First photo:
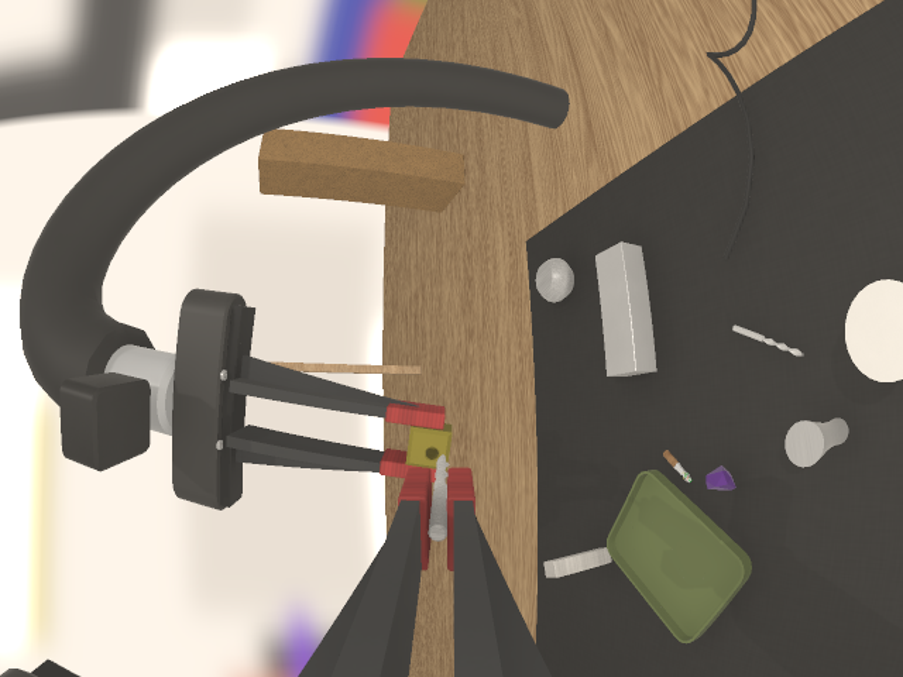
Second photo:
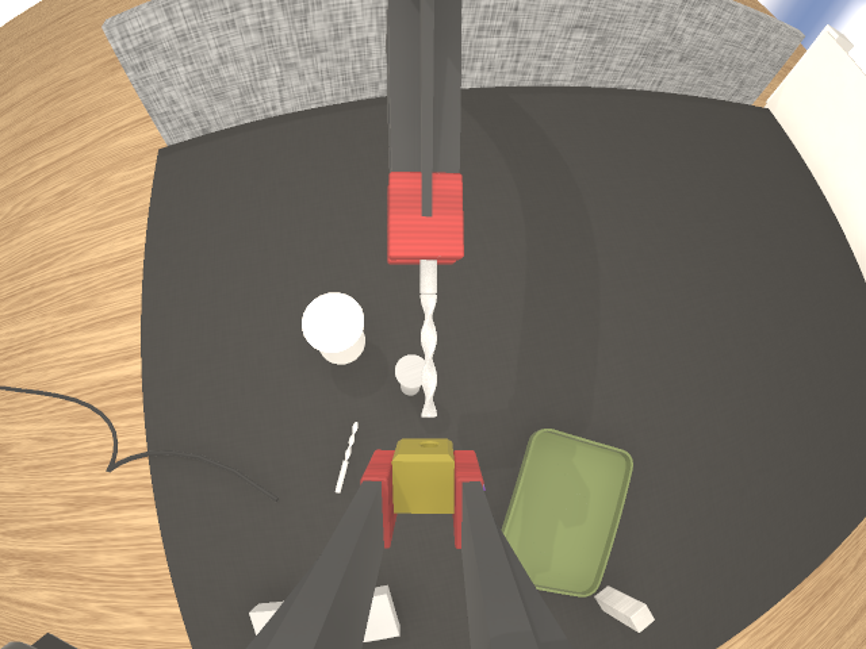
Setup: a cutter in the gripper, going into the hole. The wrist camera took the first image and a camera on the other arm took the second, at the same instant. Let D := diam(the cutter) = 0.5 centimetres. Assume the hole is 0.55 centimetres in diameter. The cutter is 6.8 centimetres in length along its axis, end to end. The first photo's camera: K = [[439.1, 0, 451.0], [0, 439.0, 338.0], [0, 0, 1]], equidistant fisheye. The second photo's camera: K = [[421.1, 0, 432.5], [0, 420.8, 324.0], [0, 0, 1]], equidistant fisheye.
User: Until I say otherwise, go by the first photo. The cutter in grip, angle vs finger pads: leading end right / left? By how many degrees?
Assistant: 0.0°
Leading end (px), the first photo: (443, 460)
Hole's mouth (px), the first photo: (432, 454)
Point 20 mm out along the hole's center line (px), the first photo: (429, 468)
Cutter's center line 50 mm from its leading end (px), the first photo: (439, 507)
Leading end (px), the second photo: (429, 416)
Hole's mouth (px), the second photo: (429, 444)
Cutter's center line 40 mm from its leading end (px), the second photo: (428, 286)
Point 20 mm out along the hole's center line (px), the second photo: (429, 379)
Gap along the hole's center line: 7.6 mm
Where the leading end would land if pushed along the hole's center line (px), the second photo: (429, 439)
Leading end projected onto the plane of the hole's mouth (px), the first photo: (443, 455)
